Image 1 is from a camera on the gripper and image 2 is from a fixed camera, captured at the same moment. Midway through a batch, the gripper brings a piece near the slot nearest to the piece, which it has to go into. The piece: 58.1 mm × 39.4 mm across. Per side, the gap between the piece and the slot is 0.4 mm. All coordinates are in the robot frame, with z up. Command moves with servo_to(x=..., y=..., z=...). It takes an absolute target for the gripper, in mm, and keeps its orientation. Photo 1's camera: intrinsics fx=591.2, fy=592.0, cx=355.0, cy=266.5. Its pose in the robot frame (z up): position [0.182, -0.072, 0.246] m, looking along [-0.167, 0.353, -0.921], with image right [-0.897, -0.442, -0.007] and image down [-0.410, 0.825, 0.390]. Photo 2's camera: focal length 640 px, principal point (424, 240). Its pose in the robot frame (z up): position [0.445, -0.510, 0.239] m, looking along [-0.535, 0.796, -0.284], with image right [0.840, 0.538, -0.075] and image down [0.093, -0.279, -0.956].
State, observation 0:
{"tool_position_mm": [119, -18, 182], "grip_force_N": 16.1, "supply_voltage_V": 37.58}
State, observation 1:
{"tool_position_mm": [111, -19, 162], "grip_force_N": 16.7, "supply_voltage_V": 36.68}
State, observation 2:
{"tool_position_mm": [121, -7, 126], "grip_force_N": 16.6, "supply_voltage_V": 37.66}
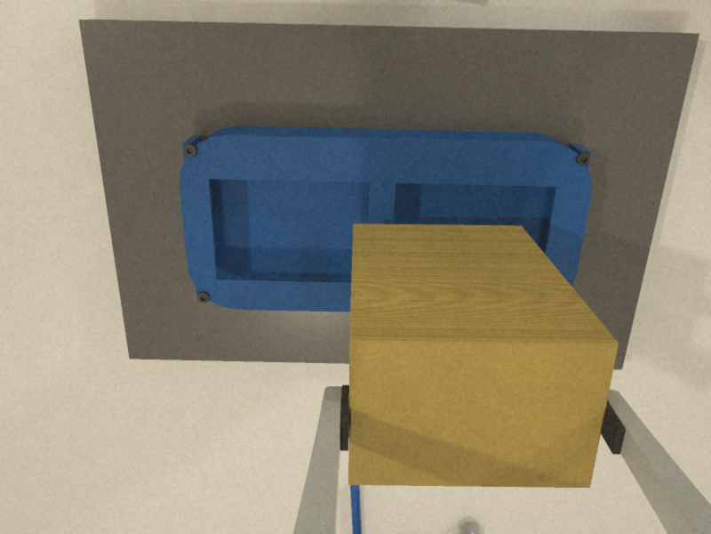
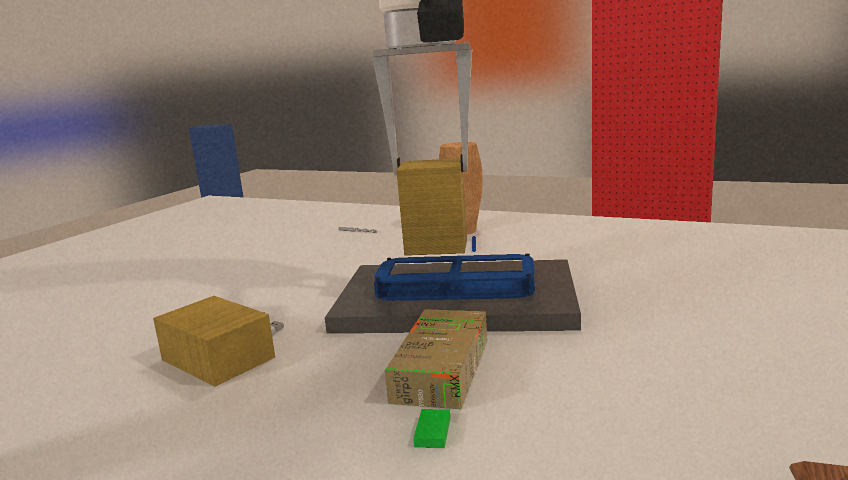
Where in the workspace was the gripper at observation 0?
[119, -18, 182]
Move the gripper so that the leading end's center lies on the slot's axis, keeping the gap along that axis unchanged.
servo_to(x=111, y=-22, z=126)
